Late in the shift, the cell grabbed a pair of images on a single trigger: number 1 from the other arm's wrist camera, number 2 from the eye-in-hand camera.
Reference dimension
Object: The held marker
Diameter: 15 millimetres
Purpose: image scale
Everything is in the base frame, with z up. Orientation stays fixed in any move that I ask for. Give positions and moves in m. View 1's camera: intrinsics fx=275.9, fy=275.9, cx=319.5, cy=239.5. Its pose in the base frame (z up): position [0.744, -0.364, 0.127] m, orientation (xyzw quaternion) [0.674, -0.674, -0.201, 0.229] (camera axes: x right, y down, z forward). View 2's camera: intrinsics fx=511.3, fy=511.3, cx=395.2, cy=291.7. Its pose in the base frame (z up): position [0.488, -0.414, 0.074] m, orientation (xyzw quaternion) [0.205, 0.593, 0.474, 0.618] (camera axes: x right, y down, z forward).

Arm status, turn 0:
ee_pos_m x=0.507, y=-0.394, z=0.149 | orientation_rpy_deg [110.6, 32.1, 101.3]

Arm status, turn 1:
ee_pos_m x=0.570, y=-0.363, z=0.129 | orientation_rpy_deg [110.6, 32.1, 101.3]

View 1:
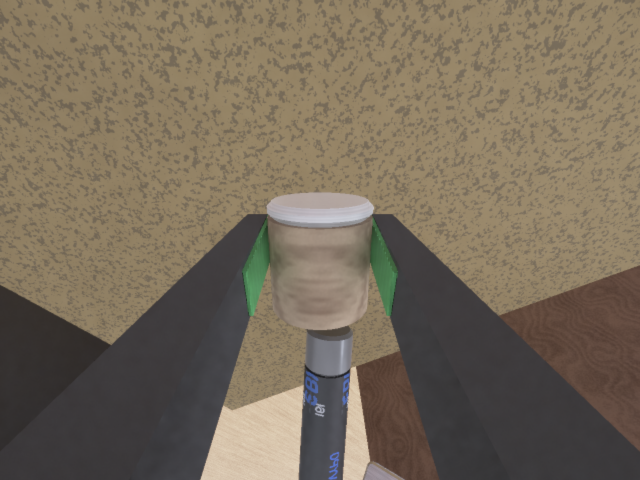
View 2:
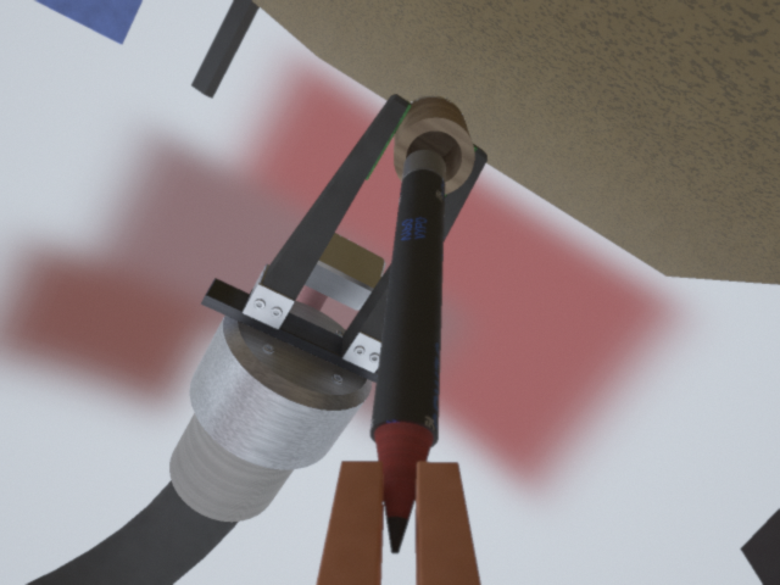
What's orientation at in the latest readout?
[110.6, 32.1, 101.3]

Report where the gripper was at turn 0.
x=0.507, y=-0.394, z=0.149
